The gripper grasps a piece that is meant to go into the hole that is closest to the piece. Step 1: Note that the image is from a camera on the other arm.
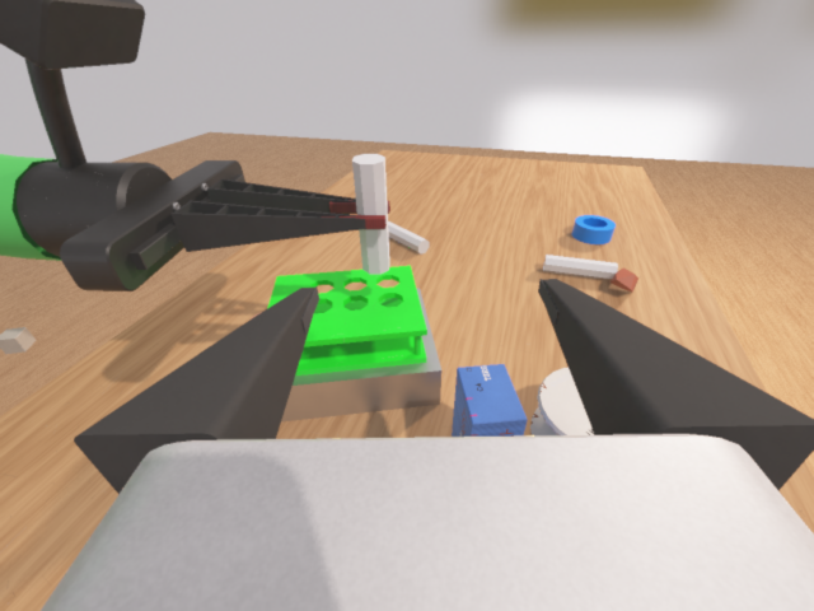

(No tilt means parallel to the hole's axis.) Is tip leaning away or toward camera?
away
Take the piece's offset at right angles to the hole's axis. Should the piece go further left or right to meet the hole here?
right
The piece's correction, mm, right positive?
8.7 mm
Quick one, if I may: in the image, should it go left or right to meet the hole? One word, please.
right
